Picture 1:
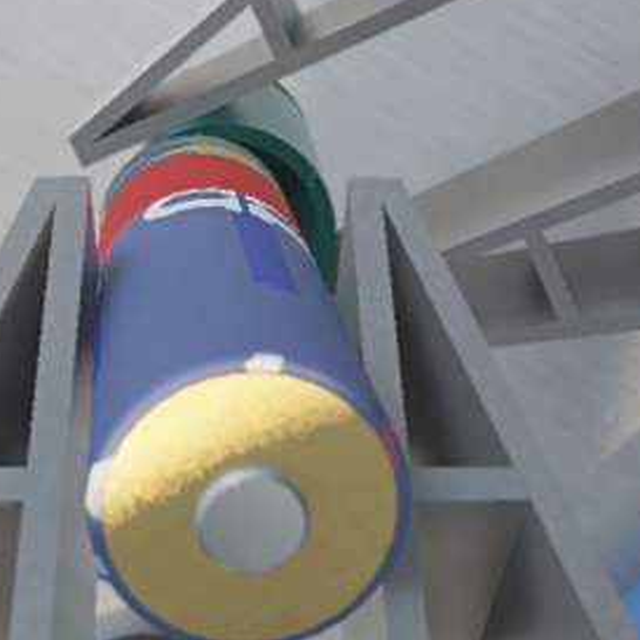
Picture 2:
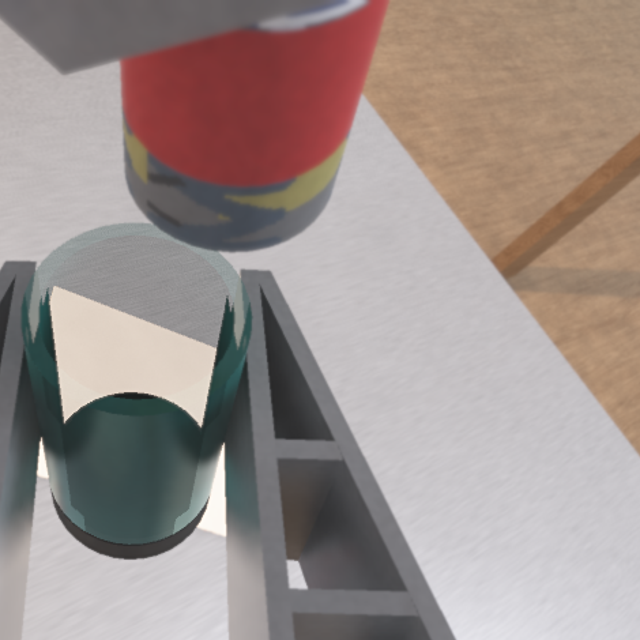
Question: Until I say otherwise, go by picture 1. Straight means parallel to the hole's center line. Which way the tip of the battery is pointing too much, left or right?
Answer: It points too much to the left.

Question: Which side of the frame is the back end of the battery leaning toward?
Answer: Right

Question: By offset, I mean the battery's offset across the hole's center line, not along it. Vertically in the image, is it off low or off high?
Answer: High

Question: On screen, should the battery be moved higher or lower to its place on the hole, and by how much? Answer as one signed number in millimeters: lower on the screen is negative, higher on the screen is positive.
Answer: -5.5 mm

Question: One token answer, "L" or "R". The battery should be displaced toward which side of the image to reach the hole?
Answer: R
